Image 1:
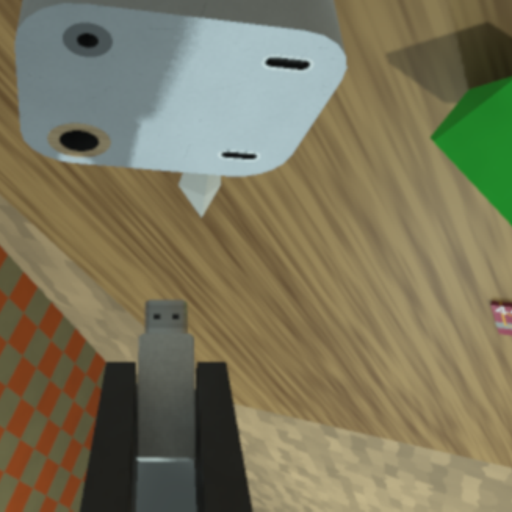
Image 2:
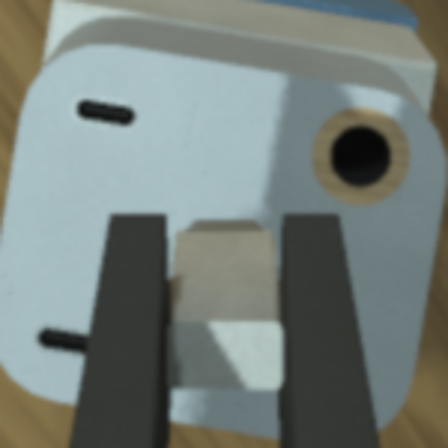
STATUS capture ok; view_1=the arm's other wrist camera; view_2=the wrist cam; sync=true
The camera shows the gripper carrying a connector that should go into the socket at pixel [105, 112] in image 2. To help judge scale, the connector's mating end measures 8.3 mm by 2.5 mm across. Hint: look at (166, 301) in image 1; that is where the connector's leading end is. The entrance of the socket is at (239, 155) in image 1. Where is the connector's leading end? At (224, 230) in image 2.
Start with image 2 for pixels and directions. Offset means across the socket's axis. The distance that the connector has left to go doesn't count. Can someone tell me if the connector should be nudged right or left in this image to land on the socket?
It should be nudged left.

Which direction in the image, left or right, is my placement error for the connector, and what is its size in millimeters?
Right, 17.2 mm

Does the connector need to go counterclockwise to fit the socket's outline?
No

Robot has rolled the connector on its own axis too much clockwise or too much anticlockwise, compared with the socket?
anticlockwise
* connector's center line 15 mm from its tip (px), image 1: (166, 382)
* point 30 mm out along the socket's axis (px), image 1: (248, 280)
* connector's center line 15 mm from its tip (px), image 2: (224, 290)
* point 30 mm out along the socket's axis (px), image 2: (78, 189)
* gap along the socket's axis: 35.3 mm
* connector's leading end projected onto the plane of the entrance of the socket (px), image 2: (224, 131)
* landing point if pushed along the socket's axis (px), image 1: (166, 149)

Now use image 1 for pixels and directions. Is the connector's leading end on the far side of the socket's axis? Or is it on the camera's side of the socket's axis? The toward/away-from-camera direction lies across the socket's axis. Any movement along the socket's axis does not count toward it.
camera's side

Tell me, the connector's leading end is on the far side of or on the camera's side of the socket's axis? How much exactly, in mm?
3.9 mm to the camera's side
